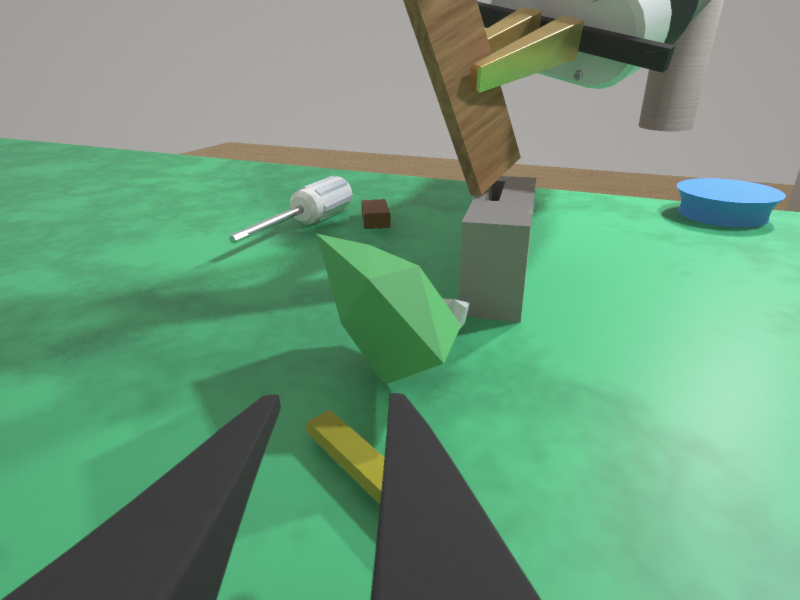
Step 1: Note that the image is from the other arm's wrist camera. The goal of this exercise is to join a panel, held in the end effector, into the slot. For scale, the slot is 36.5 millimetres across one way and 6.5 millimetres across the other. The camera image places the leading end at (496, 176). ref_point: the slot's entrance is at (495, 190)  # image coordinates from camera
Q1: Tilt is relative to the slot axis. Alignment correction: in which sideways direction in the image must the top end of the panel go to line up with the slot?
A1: Right
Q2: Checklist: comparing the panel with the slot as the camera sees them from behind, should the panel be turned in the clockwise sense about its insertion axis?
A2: No
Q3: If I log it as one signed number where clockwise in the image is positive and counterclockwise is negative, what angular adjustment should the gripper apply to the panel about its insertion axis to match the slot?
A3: -27°
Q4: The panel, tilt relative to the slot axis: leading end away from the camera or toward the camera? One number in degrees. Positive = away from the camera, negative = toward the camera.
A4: 9
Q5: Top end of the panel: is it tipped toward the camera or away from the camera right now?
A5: toward
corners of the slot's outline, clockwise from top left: (492, 180), (505, 181), (499, 201), (484, 200)
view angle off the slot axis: 75 degrees
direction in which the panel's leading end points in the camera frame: [0.38, 0.79, 0.49]
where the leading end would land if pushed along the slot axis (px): (495, 188)
